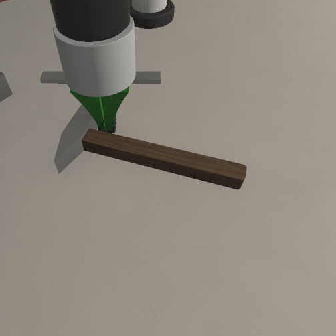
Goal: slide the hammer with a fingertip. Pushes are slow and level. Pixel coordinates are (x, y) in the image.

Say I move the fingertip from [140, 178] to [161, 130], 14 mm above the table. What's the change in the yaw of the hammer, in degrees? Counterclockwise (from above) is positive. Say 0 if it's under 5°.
34

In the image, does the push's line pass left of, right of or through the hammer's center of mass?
Right of it

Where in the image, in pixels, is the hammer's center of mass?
[87, 136]

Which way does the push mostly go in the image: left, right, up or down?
up
